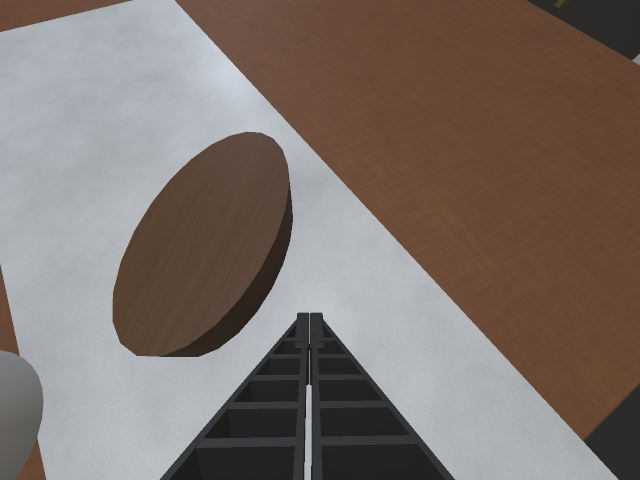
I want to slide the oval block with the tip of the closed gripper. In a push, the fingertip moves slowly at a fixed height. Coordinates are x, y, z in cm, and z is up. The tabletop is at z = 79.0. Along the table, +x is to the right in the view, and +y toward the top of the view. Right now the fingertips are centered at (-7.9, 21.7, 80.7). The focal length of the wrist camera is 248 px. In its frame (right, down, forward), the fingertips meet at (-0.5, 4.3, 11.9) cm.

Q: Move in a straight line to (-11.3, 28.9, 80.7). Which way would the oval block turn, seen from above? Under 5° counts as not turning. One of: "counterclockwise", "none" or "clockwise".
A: counterclockwise

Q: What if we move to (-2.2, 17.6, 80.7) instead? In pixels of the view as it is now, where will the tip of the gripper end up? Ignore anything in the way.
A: (444, 434)
